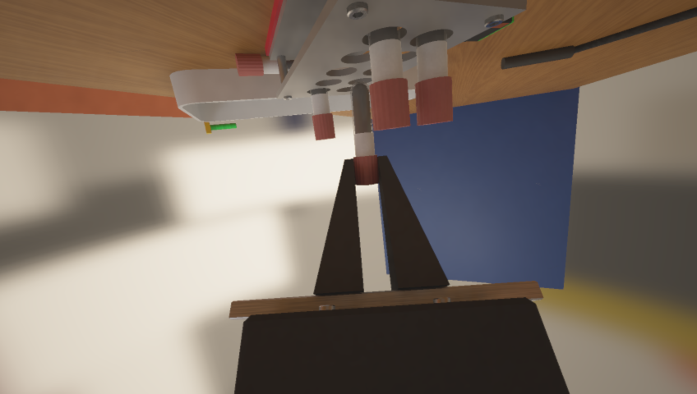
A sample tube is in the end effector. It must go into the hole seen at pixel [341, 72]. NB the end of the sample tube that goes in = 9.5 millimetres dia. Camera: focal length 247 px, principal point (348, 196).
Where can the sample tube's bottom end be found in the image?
(359, 81)

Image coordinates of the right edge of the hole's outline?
(357, 69)

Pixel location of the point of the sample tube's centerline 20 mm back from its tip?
(362, 126)

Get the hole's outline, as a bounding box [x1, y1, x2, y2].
[326, 67, 357, 76]

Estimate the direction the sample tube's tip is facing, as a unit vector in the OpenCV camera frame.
[-0.09, -0.98, -0.18]

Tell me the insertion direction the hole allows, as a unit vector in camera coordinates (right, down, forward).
[-0.12, -0.97, -0.22]

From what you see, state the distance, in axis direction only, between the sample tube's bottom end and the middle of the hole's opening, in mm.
3

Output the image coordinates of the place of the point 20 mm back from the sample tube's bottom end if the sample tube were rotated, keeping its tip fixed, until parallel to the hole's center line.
(364, 126)

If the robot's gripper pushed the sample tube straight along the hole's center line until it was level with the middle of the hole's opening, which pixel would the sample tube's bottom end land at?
(358, 74)

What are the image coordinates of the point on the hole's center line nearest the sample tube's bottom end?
(342, 80)

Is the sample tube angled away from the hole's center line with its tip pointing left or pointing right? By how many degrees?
2.0° right

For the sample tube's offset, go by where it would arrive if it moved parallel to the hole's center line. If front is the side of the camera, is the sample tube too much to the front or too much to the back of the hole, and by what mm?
Too much to the back, 8 mm.

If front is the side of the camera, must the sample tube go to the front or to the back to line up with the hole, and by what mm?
To the front, 8 mm.

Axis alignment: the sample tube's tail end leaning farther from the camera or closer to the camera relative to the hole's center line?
Closer
